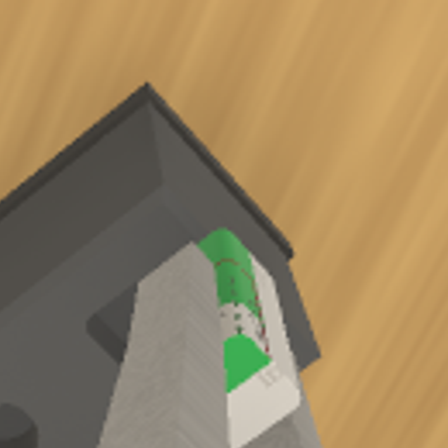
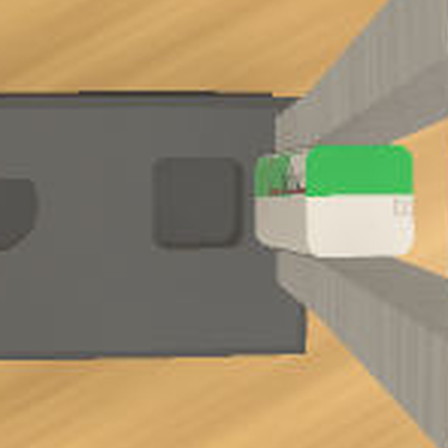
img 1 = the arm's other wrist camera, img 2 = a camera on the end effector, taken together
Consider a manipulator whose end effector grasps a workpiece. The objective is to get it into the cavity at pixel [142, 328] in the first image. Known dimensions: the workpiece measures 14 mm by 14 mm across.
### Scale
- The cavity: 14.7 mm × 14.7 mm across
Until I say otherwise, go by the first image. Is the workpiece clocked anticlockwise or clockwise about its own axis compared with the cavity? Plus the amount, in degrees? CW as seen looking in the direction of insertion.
0°
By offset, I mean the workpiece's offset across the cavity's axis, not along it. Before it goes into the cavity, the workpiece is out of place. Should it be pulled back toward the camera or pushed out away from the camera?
Pushed out
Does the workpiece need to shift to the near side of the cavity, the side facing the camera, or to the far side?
far
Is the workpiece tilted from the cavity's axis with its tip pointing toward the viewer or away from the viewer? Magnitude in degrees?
Away, 4°
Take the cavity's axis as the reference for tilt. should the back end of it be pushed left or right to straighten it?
right
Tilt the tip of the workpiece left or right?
Left
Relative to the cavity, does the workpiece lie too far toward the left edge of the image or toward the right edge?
It lies too far toward the right edge.
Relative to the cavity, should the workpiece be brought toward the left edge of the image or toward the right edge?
It should be brought toward the left edge.
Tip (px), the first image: (217, 281)
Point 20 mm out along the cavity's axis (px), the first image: (150, 396)
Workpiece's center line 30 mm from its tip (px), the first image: (229, 374)
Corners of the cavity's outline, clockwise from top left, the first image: (78, 325), (148, 272), (205, 331), (136, 381)
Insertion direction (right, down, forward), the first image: [-0.05, -0.42, 0.90]
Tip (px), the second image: (298, 200)
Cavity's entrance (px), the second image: (198, 203)
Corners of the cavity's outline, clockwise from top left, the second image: (152, 157), (243, 157), (243, 248), (152, 249)
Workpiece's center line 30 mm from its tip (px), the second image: (348, 200)
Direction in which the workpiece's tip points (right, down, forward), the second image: [-0.09, 0.00, 1.00]
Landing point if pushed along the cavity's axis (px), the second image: (293, 197)
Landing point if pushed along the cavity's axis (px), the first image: (214, 269)
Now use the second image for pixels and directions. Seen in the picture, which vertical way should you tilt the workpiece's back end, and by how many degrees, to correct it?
Down, 5°
